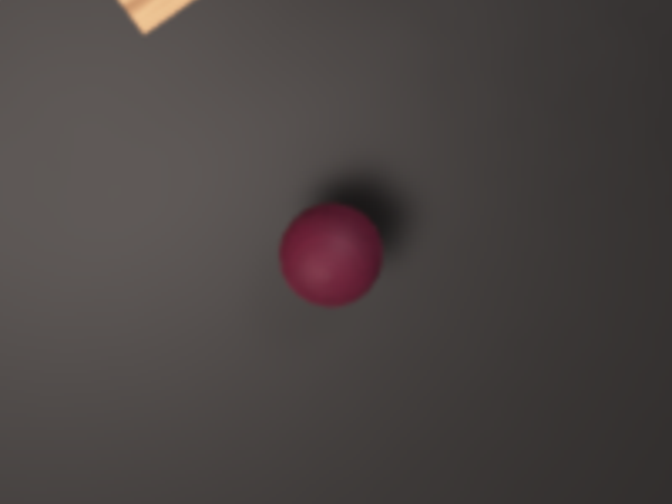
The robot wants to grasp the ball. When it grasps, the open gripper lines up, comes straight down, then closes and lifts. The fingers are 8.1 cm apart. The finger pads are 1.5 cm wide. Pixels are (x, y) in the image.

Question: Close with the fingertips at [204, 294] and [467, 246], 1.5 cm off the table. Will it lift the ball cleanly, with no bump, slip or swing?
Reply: Yes
